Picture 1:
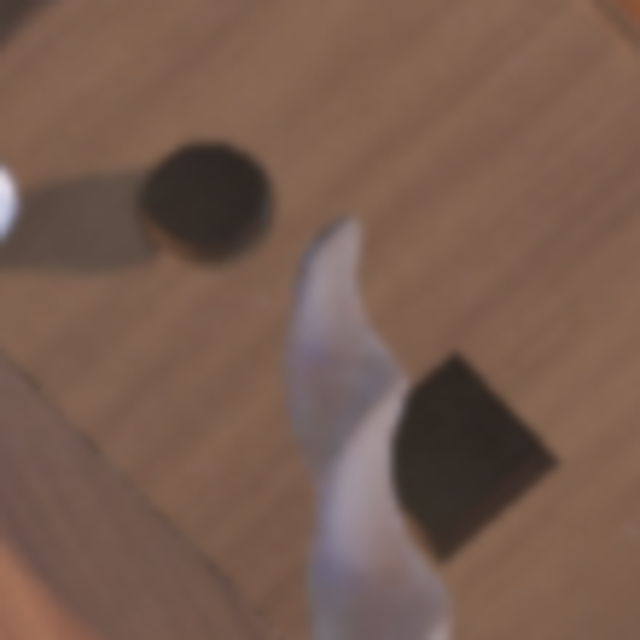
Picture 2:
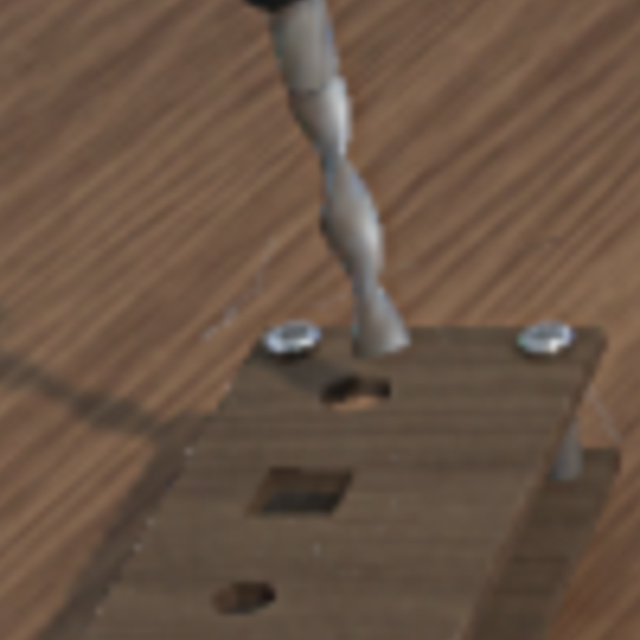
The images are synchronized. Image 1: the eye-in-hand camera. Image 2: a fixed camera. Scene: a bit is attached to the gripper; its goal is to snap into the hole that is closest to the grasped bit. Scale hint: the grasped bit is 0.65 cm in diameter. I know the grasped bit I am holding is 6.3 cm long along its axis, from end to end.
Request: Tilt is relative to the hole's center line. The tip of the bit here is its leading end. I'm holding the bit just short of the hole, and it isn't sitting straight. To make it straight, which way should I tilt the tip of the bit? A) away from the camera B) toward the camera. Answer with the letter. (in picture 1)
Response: A
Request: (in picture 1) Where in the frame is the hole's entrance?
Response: (205, 206)
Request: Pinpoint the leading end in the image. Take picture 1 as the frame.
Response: (326, 262)
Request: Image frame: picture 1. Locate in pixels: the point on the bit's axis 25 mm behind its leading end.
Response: (374, 572)
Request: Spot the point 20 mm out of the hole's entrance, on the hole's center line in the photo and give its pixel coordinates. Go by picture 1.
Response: (218, 378)
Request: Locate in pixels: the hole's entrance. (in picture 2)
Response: (355, 392)
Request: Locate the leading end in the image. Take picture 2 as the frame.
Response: (380, 347)
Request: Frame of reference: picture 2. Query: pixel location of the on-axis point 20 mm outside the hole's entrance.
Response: (333, 235)
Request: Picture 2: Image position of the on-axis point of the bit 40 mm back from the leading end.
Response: (302, 40)
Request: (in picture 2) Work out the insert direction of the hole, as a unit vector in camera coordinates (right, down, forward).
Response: [0.09, 0.94, 0.32]
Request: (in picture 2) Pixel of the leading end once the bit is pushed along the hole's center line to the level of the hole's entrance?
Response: (388, 411)
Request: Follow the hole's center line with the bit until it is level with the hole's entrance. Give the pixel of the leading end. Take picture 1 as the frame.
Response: (315, 200)
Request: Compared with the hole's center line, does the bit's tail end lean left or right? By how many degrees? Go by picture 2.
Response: Left, 6°
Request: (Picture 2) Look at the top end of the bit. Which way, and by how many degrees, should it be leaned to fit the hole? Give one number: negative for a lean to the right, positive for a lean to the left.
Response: -6°
